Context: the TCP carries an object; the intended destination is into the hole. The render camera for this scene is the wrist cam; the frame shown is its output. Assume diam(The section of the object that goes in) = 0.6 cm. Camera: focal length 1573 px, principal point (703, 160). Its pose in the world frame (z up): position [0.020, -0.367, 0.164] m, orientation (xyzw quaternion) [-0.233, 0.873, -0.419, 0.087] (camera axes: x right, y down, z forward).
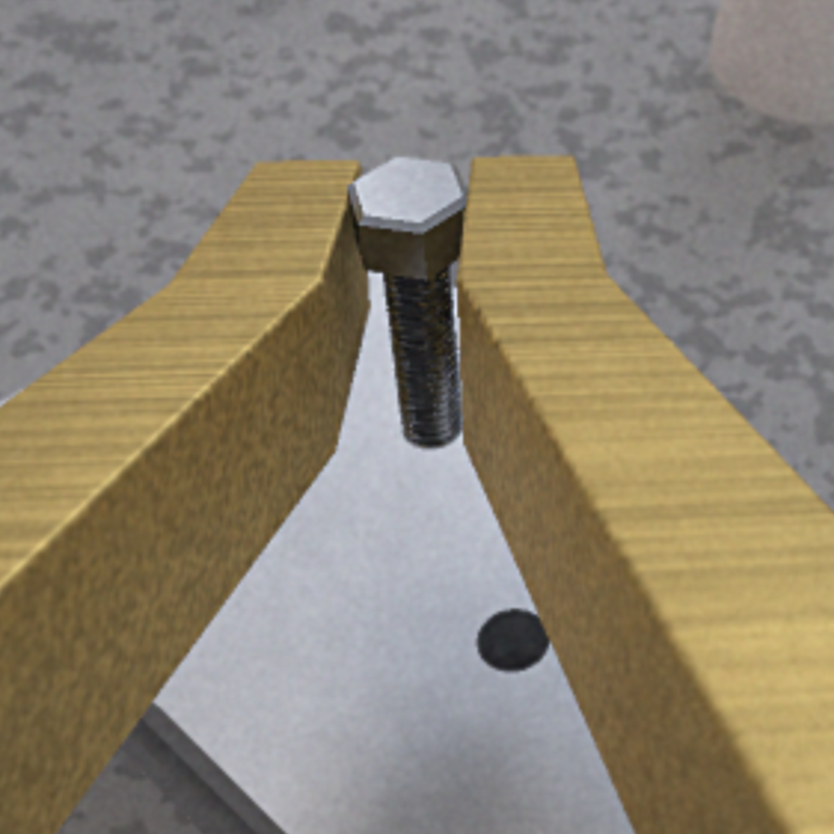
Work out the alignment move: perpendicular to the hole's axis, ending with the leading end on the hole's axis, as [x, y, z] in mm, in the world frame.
[-8.8, 1.2, 0.0]

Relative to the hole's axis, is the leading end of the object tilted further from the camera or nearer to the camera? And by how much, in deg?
3 deg nearer

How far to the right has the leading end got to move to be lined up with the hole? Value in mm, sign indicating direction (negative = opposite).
6

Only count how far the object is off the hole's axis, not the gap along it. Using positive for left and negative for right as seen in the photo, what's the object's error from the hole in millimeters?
+6 mm

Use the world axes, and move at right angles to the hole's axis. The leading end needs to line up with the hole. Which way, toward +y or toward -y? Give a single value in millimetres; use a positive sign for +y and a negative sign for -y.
1

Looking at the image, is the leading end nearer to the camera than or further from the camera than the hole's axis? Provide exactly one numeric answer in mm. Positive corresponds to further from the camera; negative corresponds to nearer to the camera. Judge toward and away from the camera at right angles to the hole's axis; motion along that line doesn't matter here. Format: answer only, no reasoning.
6

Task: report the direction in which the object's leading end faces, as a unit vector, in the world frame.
[-0.03, 0.03, -1.00]
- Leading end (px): (432, 428)
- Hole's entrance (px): (513, 640)
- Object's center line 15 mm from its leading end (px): (420, 309)
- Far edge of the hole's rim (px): (510, 609)
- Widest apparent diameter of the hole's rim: 74 px
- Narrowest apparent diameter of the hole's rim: 63 px
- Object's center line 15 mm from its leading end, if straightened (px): (421, 314)
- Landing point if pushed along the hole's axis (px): (449, 594)
